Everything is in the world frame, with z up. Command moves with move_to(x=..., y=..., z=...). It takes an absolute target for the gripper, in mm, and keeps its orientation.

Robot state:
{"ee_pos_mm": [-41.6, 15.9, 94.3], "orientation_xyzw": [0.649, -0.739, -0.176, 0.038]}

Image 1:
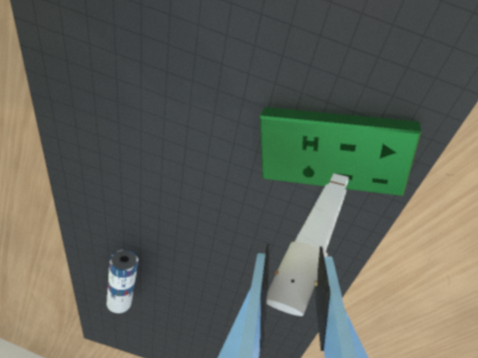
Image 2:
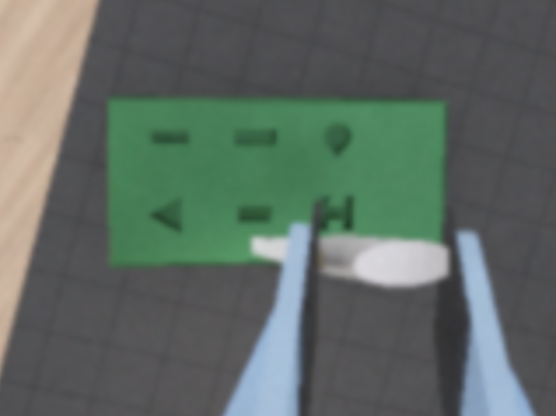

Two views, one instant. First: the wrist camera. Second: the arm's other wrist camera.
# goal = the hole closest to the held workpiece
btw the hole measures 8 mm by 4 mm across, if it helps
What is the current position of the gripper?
[-41.6, 15.9, 94.3]

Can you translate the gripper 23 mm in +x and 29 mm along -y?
move_to(x=-18.6, y=-13.1, z=94.3)
